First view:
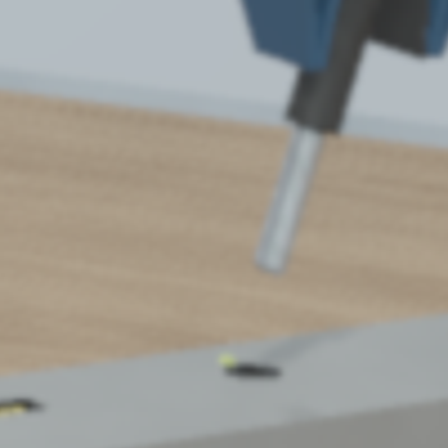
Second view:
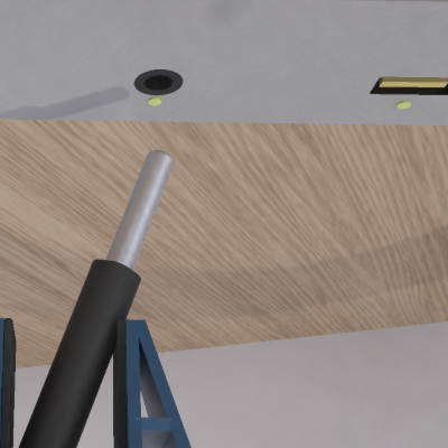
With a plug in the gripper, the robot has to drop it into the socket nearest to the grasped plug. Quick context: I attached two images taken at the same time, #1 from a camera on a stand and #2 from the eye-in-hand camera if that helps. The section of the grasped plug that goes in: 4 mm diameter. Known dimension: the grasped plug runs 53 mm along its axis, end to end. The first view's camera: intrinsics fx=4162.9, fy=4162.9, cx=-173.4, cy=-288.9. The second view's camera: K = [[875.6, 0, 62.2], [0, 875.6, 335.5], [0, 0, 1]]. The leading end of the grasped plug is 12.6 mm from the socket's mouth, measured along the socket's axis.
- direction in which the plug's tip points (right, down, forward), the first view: [-0.30, 0.94, -0.13]
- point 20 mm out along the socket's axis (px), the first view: (259, 207)
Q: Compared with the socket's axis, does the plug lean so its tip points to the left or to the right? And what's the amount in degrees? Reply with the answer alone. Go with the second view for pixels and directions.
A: right, 20.7°
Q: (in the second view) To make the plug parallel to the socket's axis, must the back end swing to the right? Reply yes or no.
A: yes
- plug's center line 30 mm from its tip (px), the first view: (340, 31)
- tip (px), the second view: (162, 155)
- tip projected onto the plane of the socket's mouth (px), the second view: (160, 74)
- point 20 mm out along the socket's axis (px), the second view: (160, 210)
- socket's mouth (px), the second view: (158, 82)
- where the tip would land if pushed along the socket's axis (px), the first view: (263, 376)
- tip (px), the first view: (267, 272)
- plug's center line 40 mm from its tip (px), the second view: (57, 422)
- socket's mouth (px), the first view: (252, 371)
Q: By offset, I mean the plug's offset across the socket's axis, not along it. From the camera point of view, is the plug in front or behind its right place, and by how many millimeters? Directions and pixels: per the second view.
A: In front, 2 mm
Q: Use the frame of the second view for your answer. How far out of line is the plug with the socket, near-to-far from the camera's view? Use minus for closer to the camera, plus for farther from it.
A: -2 mm
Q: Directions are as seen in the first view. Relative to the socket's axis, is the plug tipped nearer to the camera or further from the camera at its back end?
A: further
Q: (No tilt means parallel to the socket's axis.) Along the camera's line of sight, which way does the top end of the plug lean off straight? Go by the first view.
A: Away from the camera
